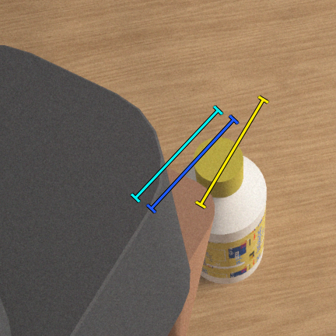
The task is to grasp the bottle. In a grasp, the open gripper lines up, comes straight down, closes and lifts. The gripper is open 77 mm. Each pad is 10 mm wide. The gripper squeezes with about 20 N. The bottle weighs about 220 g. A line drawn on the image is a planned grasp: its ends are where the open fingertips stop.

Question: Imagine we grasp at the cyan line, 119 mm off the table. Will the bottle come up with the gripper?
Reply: No.
